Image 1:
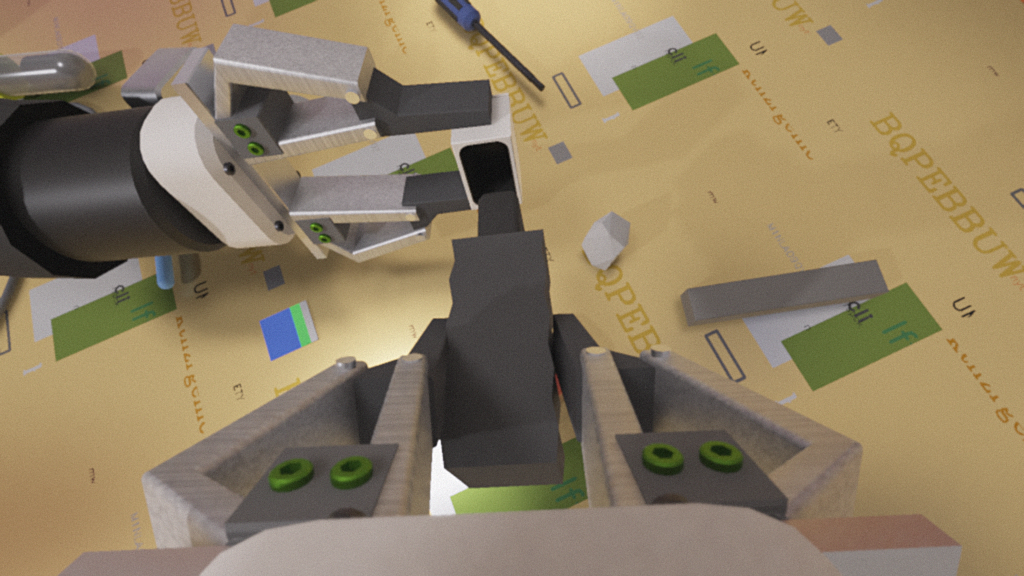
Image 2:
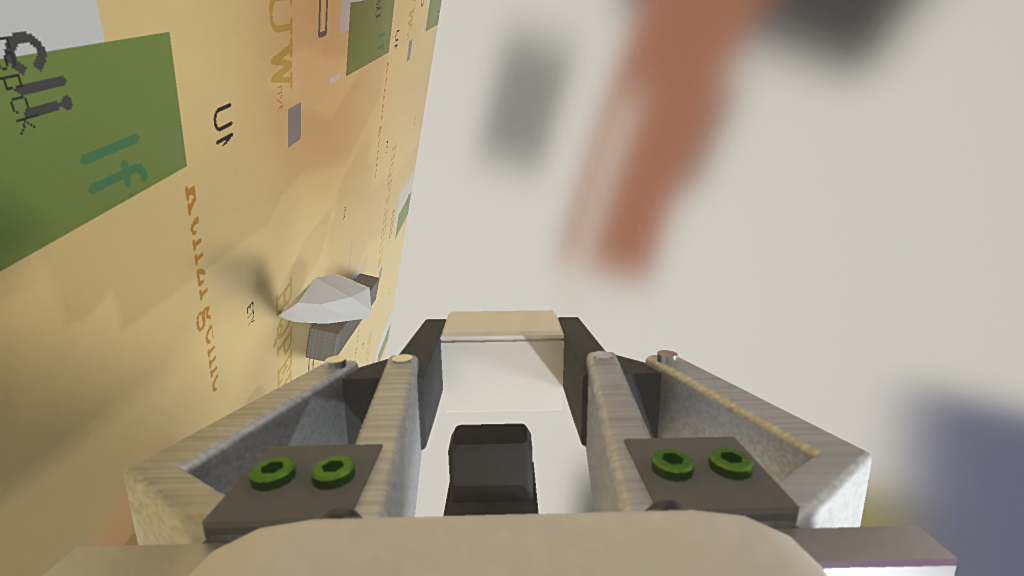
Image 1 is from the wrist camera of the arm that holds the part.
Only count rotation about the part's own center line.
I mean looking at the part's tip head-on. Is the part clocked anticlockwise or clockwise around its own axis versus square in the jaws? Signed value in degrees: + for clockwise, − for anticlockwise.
8

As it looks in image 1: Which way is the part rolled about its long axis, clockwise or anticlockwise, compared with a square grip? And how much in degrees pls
anticlockwise, 8°

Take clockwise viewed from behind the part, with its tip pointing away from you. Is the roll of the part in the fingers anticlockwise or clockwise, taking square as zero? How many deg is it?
anticlockwise, 8°

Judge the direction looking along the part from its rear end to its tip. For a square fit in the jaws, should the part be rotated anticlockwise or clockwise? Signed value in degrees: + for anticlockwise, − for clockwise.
-8
